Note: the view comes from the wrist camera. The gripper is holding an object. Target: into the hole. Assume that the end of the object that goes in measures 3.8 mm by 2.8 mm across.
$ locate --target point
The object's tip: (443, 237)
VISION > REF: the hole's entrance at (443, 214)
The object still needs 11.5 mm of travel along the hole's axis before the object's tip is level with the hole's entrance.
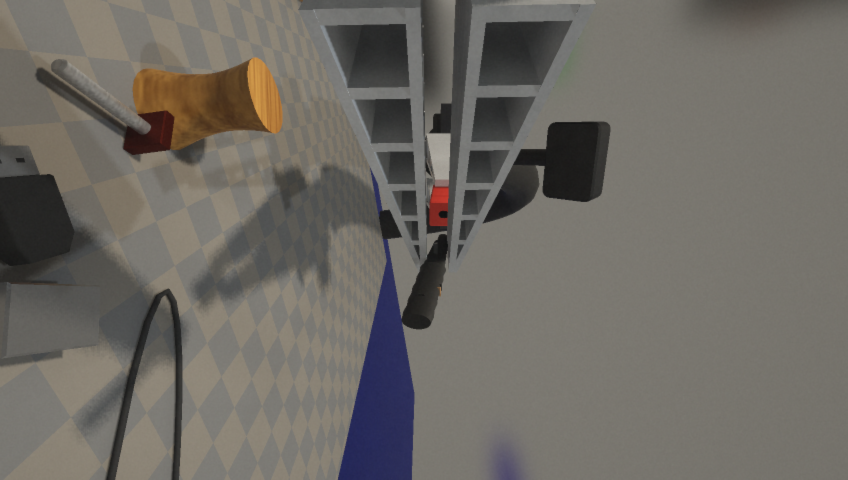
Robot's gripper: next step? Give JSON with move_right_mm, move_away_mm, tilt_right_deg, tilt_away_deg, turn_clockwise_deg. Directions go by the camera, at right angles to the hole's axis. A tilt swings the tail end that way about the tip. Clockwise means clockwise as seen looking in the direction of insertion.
{"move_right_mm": -0.7, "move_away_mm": -4.7, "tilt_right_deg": 6, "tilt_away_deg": -1, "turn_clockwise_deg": 2}
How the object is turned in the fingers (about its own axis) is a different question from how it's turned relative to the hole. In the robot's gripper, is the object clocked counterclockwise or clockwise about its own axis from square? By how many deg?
Unclear from this view: probably between 4.0 degrees clockwise and 25.0 degrees counterclockwise. I'd look again from closer, or from another side.
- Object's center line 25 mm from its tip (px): (432, 270)
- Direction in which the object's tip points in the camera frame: [0.19, -0.45, 0.87]
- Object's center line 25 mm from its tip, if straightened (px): (440, 270)
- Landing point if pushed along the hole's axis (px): (444, 224)
